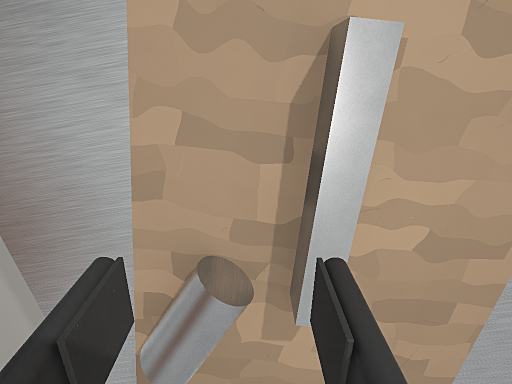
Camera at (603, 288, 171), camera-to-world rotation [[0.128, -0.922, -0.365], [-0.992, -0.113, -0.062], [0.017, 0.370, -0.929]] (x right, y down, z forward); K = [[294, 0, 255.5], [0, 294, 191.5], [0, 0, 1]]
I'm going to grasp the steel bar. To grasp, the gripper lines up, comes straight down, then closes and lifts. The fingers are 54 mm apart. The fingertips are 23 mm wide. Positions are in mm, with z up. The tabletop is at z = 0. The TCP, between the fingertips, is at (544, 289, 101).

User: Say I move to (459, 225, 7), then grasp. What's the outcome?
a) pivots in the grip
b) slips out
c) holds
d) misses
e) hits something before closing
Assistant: a
